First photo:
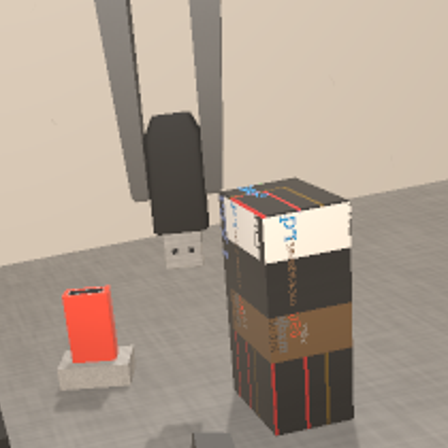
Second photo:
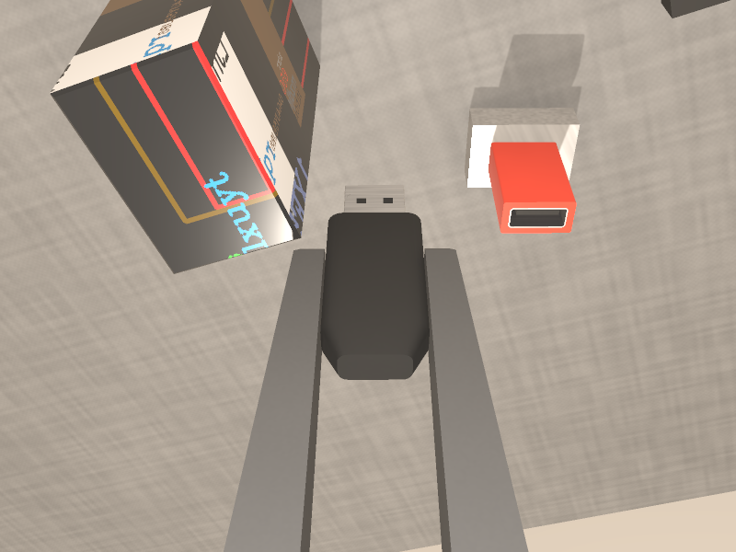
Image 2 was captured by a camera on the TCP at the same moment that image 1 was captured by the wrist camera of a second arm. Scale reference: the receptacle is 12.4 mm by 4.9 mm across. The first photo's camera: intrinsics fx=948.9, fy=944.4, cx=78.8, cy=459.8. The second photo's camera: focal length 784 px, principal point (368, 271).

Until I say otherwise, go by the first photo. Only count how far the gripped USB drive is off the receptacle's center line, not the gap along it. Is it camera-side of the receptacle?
Yes.
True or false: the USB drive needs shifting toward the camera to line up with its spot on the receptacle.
False
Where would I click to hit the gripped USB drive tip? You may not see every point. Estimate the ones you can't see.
(185, 265)
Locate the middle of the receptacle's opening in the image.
(86, 291)
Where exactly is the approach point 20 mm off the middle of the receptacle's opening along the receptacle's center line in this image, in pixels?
(77, 236)
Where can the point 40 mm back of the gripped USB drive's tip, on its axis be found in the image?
(173, 141)
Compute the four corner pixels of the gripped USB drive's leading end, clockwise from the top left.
(167, 265), (203, 261), (203, 265), (166, 269)
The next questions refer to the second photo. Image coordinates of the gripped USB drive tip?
(374, 193)
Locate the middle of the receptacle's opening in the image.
(537, 217)
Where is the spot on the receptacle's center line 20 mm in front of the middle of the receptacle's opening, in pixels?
(553, 275)
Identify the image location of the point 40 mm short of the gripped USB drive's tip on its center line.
(374, 332)
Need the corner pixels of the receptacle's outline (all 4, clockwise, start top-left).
(511, 209), (567, 208), (563, 226), (509, 226)
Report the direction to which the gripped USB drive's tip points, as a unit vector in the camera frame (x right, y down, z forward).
[0.00, -0.65, 0.76]
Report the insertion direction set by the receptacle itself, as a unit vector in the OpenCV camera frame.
[0.00, -0.65, 0.76]
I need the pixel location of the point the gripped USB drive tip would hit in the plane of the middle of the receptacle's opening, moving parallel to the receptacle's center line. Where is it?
(374, 166)
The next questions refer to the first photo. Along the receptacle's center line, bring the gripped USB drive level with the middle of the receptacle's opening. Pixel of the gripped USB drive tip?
(188, 294)
